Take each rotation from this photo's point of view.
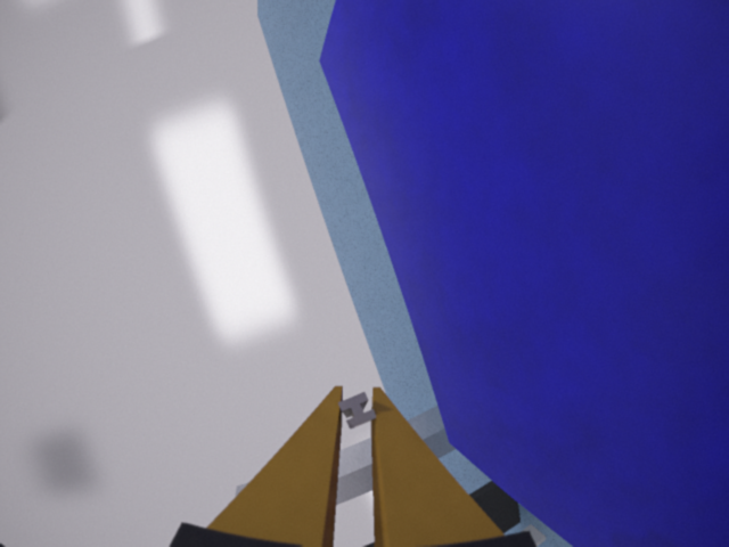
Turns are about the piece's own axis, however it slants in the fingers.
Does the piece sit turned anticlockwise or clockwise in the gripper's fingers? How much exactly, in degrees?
anticlockwise, 26 degrees

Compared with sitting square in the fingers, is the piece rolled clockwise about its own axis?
no
